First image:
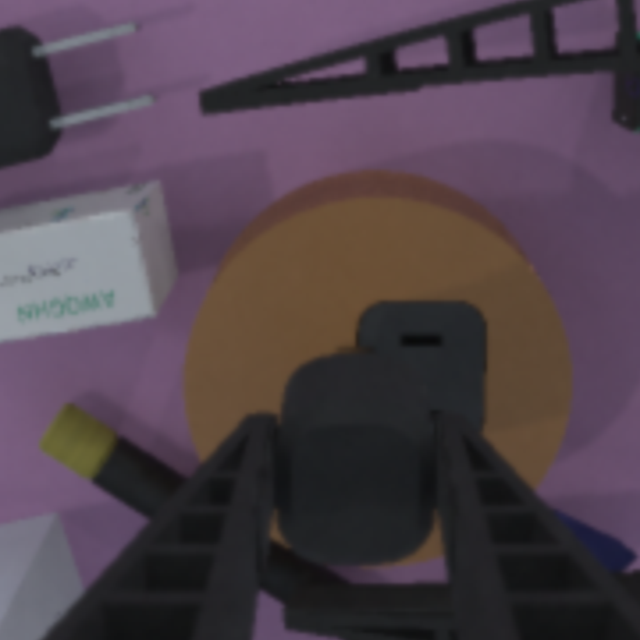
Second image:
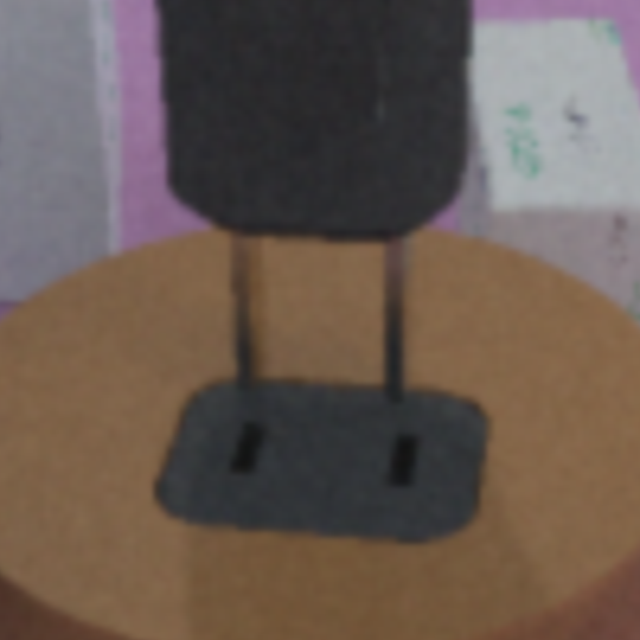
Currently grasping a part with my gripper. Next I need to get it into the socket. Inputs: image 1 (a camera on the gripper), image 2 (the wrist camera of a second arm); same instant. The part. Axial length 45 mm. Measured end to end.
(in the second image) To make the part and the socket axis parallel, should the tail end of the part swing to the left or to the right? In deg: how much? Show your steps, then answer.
Tip at (325, 378)
20 mm back along its center line: (321, 172)
If it were straight, that would be at (321, 172)
The difference has a component of 0.1 px to the left
At about 12.46 px/mm, that's 0.1 / 12.46 = 0.0 mm
Its tail end leans asin(0.0 / 20) = 0° that way
Answer: 0°
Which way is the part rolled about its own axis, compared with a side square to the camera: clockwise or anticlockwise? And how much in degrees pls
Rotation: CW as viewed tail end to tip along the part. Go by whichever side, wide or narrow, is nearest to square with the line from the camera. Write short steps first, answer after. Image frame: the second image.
Across its tip, its midline runs from (243, 372) to (407, 384)
Square to the camera, that would run from (242, 380) to (408, 376)
So it's rolled about 9° clockwise
Answer: Clockwise, 9°
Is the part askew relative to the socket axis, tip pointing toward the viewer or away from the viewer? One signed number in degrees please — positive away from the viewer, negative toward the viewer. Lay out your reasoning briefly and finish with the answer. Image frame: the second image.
If it were straight, the part would be seen about 55° from end-on
It's seen about 55° from end-on
Its tail end leans 55 - 55 = 0°
Answer: 0
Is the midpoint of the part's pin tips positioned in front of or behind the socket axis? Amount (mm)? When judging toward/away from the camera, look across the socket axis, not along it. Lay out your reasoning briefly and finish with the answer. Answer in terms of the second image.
The second image: tip at (325, 378), socket at (325, 454)
The first image: tip at (355, 387), socket at (421, 377)
Let g be the gap along the axis, d the offset away from the second image's camera, and s the offset to the right in the second image
s ≈ 0.1 mm
In the second image it looks 6.5 mm out along the axis: 0.8 g + 0.6 d = 6.5
In the first image it looks -10.7 mm across the axis (right is positive): -1.0 d = -10.7
Solving: g = 0.1 mm, d = 10.7 mm
Answer: Behind, 10.7 mm
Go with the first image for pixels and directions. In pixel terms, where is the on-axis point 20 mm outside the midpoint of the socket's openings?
(427, 417)
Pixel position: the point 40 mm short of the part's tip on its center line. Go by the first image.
(355, 478)
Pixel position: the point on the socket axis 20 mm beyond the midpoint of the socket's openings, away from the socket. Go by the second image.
(321, 241)
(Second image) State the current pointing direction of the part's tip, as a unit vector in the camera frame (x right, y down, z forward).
[0.00, 0.84, 0.54]
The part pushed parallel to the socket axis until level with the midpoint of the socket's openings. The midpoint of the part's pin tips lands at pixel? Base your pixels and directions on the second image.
(325, 379)
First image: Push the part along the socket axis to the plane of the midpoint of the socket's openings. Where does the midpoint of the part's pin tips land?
(355, 387)
